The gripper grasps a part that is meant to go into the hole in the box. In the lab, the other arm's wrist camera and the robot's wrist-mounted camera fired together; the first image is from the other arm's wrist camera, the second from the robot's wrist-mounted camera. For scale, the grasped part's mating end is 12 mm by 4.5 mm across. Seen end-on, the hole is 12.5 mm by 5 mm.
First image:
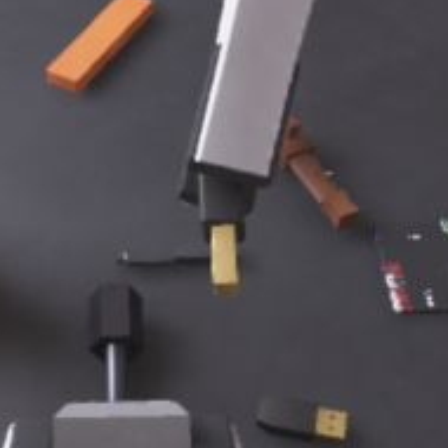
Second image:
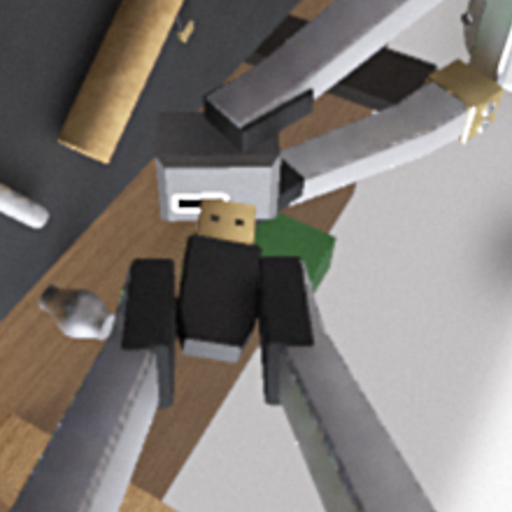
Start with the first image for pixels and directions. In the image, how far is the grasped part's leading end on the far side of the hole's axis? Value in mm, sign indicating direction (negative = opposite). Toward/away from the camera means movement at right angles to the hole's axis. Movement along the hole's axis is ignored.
-5

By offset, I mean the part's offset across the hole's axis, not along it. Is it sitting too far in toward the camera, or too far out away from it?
Too far in toward the camera

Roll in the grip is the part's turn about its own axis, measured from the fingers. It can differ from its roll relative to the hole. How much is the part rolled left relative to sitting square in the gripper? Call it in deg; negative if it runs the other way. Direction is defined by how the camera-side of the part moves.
+9.4

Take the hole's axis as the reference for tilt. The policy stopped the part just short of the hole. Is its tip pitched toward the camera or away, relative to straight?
Its tip is pitched toward the camera.

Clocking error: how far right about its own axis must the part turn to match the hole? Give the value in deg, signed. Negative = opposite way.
+9.4

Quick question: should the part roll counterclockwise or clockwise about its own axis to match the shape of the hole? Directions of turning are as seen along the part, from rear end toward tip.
Counterclockwise
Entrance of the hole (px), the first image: (105, 402)
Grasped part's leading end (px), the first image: (226, 290)
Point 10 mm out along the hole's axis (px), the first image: (104, 354)
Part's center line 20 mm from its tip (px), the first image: (222, 196)
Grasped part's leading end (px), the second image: (227, 206)
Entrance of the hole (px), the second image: (200, 203)
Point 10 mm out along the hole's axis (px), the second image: (200, 233)
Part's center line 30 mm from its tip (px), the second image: (214, 325)
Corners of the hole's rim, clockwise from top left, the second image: (176, 197), (224, 196), (224, 209), (177, 209)
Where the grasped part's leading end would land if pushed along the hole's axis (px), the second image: (225, 135)
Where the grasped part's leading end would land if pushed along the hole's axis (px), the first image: (230, 400)
